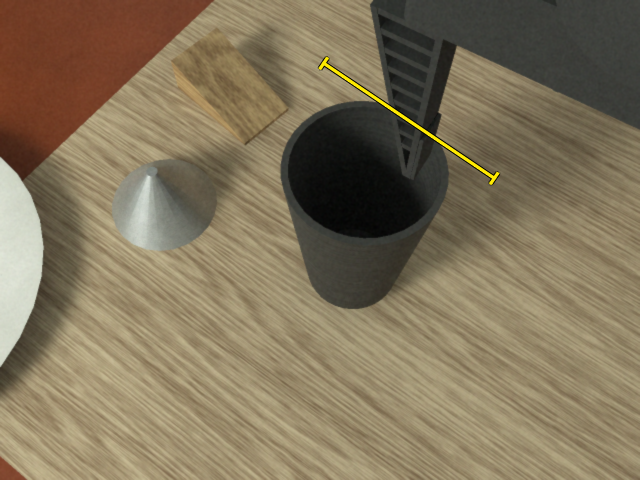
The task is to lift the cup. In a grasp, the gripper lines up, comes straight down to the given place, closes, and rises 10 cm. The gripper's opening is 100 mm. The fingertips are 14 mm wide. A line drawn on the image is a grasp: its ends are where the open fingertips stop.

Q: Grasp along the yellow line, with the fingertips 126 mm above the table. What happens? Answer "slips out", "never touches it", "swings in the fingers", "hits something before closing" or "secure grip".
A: never touches it

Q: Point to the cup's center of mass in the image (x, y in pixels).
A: (357, 226)
